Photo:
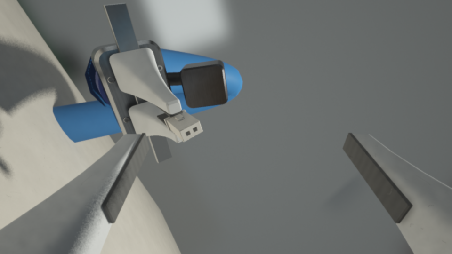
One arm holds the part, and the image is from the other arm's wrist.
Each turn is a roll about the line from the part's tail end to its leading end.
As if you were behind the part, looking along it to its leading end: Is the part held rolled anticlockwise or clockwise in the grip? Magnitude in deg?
7° clockwise
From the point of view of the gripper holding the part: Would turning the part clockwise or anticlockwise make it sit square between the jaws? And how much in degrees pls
7° anticlockwise
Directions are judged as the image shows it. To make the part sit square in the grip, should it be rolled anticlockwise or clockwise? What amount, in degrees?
7° clockwise
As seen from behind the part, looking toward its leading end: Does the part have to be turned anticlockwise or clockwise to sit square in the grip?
Anticlockwise
